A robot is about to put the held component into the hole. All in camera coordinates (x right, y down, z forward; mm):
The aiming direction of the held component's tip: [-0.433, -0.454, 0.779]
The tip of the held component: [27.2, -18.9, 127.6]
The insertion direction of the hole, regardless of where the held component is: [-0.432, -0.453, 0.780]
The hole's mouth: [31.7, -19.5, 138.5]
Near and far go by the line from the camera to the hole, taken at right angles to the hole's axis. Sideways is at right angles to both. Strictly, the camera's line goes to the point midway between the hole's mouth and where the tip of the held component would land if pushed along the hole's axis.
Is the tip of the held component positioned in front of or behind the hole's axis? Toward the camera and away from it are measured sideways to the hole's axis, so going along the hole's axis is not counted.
In front

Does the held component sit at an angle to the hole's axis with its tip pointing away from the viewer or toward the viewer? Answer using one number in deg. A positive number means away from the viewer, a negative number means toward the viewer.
0

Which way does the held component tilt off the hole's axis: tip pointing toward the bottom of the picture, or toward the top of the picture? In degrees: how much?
0 degrees
